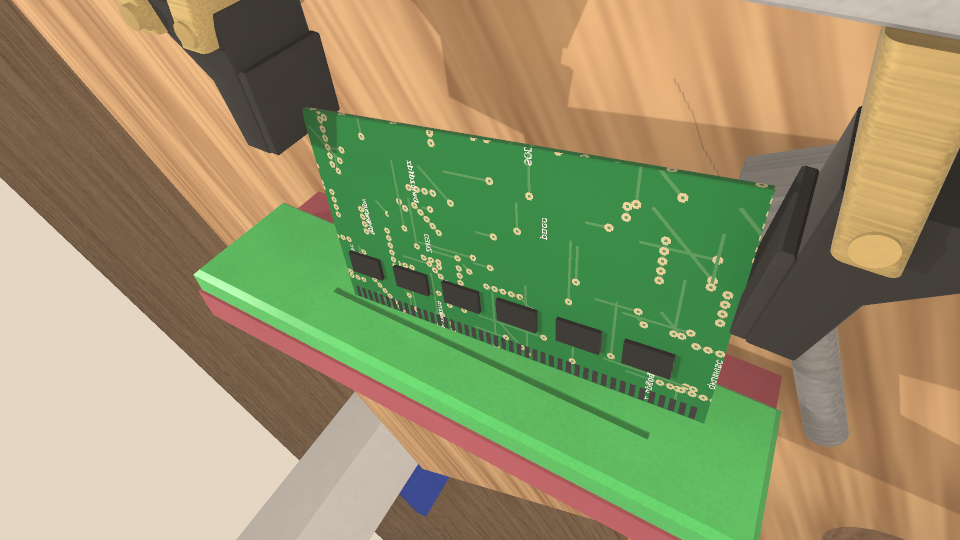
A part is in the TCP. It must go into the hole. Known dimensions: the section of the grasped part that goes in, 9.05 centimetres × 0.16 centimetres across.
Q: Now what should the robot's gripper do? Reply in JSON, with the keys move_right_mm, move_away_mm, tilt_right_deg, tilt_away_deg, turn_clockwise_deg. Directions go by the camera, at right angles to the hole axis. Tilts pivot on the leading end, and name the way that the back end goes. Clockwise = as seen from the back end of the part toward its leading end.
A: {"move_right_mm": -6.6, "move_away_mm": 4.7, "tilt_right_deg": 5, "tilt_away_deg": -10, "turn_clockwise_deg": -2}
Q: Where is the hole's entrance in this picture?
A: (475, 354)
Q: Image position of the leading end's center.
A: (502, 347)
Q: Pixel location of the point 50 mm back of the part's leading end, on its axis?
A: (488, 145)
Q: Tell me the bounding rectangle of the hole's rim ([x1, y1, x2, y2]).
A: [338, 289, 642, 435]
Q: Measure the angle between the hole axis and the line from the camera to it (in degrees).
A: 33.3°
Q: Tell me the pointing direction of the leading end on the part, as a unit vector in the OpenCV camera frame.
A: [0.07, 0.79, 0.61]
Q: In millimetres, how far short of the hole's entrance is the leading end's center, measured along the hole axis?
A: 10.7 mm
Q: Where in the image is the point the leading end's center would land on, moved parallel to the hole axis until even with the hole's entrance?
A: (501, 371)
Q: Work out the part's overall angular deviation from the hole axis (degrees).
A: 11.3°
